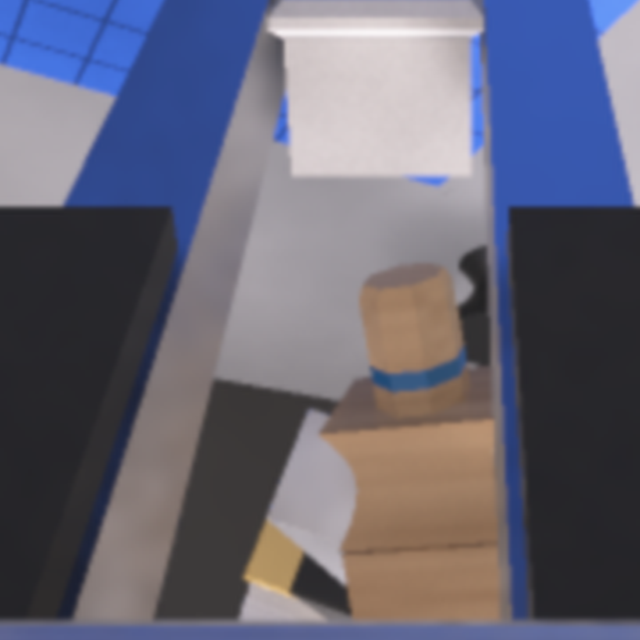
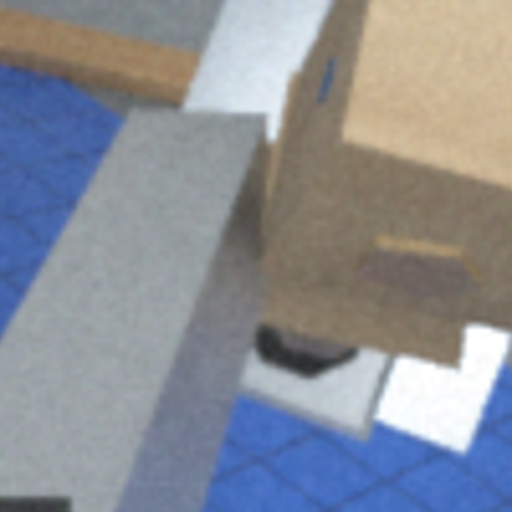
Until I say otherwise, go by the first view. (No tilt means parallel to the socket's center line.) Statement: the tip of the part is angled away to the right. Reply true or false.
false
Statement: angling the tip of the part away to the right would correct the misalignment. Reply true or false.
true
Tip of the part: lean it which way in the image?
Right
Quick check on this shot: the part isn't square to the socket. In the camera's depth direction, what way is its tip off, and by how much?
Away from the camera, 18.9°
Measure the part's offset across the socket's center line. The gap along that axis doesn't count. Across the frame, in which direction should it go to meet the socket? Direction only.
left
